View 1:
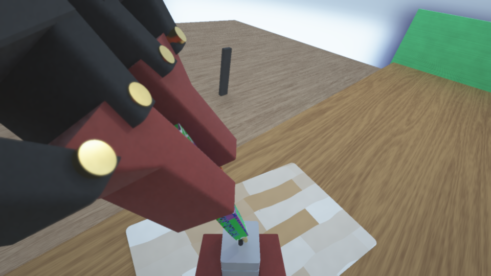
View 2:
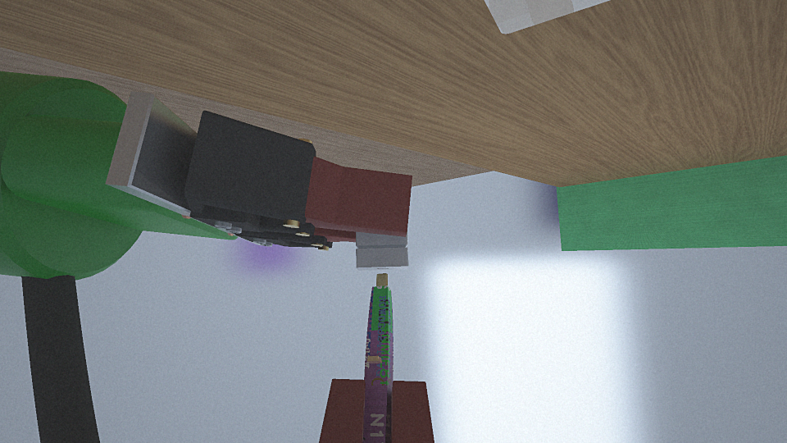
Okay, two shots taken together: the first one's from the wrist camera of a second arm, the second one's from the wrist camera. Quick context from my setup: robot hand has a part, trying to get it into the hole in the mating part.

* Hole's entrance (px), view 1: (240, 240)
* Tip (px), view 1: (245, 237)
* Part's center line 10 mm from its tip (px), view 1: (236, 226)
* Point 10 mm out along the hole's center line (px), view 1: (240, 226)
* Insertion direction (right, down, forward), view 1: [0.00, 0.80, 0.60]
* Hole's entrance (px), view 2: (382, 268)
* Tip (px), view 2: (382, 274)
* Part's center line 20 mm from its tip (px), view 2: (380, 331)
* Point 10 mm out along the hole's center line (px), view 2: (383, 297)
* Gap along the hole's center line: 1.9 mm
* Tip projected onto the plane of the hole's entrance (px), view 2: (382, 268)
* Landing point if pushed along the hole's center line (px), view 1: (245, 240)
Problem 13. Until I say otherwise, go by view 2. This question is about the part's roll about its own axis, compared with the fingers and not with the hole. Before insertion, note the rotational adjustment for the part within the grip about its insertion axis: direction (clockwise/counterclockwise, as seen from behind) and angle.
Clockwise, 16.7°
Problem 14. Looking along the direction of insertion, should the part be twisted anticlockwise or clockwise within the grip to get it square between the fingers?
clockwise
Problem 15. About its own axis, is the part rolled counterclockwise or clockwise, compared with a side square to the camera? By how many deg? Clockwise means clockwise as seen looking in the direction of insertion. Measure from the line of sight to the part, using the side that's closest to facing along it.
Can't tell exactly from this view: probably between 5.0° clockwise and 35.0° counterclockwise. A closer look or another angle would help.
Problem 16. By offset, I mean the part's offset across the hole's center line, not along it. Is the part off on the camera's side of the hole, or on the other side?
the other side
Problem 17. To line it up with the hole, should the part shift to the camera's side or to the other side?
the camera's side
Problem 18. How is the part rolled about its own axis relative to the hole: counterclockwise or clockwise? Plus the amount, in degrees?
16.7° counterclockwise
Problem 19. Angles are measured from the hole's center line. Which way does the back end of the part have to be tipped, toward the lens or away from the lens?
Away from the lens
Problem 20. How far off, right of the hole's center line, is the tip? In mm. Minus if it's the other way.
-0.1
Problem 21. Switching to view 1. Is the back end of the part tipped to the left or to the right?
left
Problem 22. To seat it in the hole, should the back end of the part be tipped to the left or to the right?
right
